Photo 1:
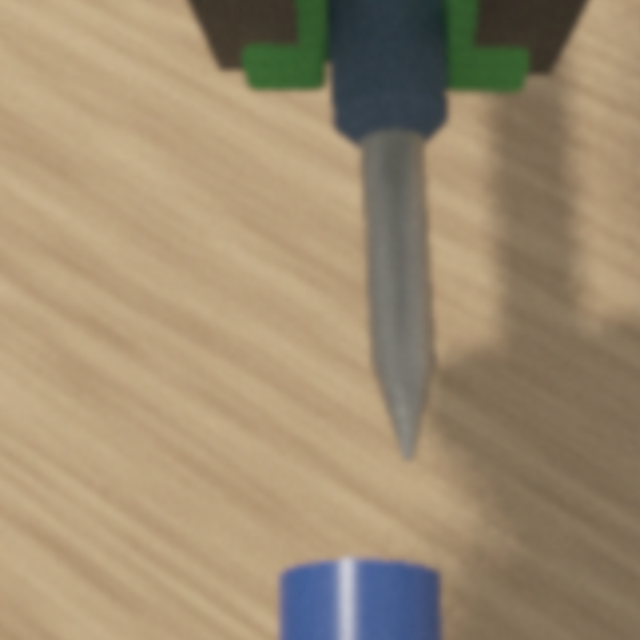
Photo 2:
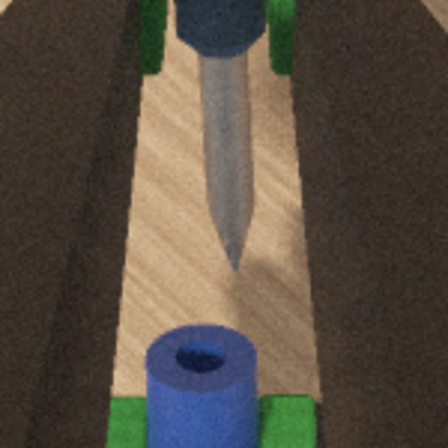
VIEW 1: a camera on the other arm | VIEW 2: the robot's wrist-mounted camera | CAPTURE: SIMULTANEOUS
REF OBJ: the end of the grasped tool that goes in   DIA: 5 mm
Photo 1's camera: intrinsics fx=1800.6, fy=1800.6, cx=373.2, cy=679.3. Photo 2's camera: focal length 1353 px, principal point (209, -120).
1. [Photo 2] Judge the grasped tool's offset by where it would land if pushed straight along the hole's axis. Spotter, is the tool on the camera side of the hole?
No

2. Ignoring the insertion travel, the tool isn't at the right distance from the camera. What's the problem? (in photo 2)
It's too far from the camera.

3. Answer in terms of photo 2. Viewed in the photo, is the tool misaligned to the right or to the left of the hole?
Right

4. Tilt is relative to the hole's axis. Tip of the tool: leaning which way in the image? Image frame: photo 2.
Right

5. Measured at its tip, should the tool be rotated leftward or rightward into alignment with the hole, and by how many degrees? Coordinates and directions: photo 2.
Leftward, 2°
